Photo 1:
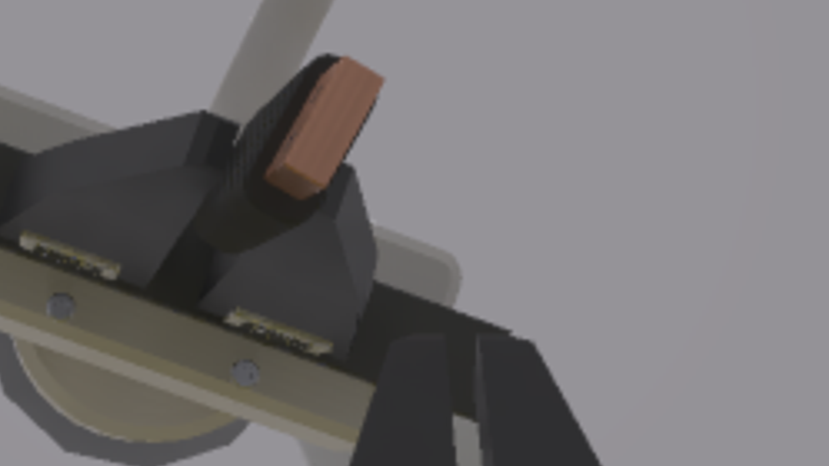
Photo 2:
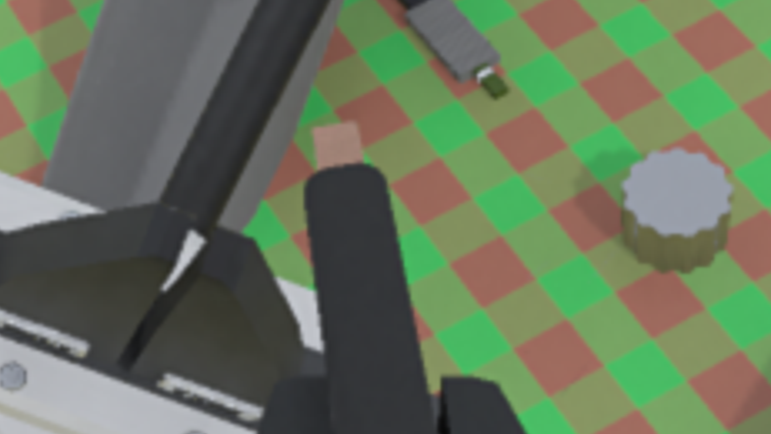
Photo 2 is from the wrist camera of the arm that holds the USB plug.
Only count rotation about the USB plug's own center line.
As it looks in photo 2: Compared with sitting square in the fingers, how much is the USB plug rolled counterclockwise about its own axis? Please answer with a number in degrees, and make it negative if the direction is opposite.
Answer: +10
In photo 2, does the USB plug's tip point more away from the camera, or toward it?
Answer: Away
